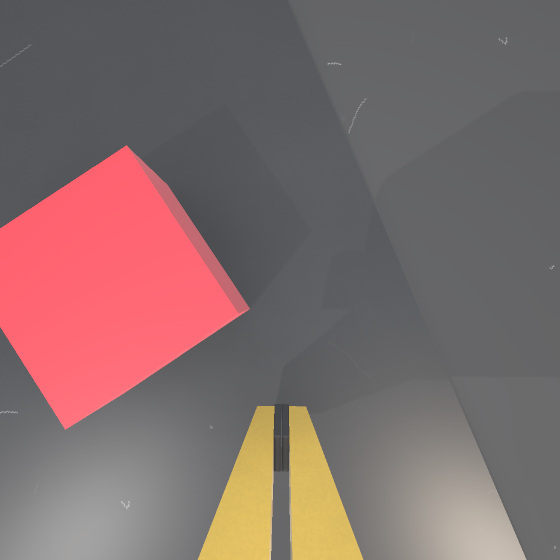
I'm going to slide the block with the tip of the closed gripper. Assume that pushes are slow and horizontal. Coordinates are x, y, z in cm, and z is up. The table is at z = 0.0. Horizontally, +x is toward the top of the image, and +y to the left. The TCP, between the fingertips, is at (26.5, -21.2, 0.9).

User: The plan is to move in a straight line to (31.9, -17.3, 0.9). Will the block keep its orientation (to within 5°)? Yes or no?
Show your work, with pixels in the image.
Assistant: The push goes from (281, 419) to (160, 246).
In the image, it goes mostly up.
The center of mass is at (125, 286). Projected to the push's height, it's at (135, 287).
The push's line passes right of the center of mass.
Pushing up, right of the center of mass, turns it counterclockwise.
Answer: No
